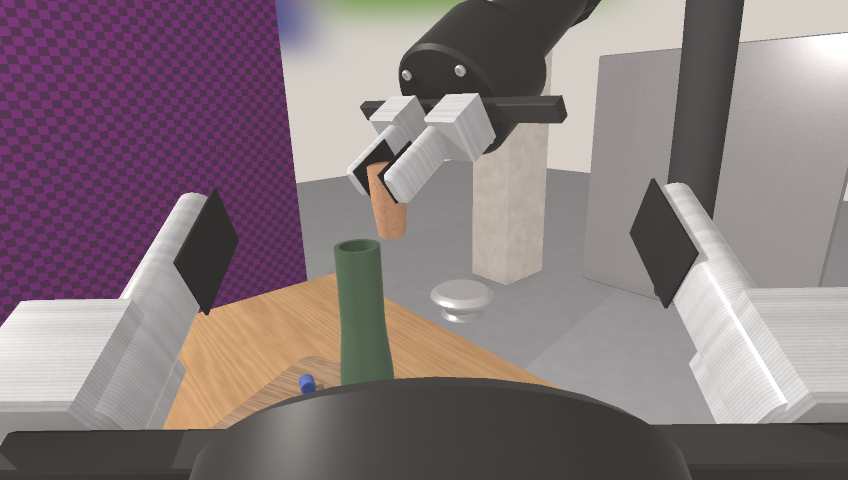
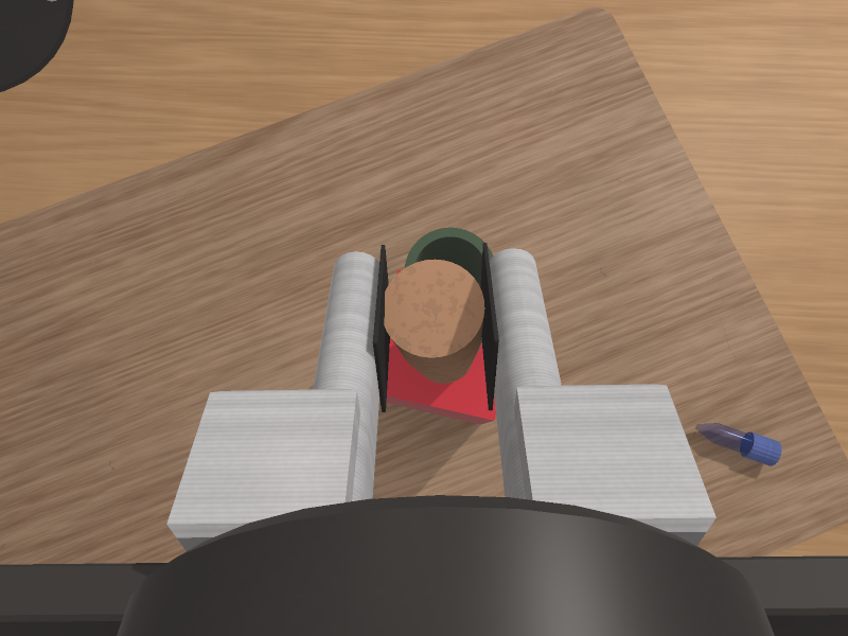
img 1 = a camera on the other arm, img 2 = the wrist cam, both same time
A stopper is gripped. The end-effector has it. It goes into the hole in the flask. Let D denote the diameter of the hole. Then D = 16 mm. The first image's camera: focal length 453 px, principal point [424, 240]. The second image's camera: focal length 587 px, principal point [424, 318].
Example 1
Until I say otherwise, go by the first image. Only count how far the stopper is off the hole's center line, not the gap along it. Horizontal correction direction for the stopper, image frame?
left
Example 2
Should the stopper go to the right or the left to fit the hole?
It should go to the left.
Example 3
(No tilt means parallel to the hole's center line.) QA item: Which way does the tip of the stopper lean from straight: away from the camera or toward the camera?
The tip leans 6.7° away from the camera.
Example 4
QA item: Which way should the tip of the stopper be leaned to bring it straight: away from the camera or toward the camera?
The tip should be leaned 6.7° toward the camera.
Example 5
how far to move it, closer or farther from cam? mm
closer, 10 mm
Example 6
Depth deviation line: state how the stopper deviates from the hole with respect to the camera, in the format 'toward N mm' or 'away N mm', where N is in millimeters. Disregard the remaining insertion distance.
away 10 mm
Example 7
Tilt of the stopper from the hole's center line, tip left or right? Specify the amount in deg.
right, 2.5 degrees
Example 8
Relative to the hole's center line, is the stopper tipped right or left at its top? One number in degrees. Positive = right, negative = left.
-2.5
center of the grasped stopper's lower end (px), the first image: [392, 233]
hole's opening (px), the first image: [357, 245]
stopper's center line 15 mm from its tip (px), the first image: [389, 202]
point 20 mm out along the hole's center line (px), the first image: [353, 201]
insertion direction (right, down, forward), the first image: [0.03, 0.95, 0.30]
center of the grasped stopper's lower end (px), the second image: [444, 354]
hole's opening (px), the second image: [450, 271]
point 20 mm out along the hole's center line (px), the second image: [452, 241]
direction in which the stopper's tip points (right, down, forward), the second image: [0.09, 0.30, 0.95]
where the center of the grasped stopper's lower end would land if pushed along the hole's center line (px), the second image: [444, 355]
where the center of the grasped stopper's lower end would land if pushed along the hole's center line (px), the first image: [392, 237]
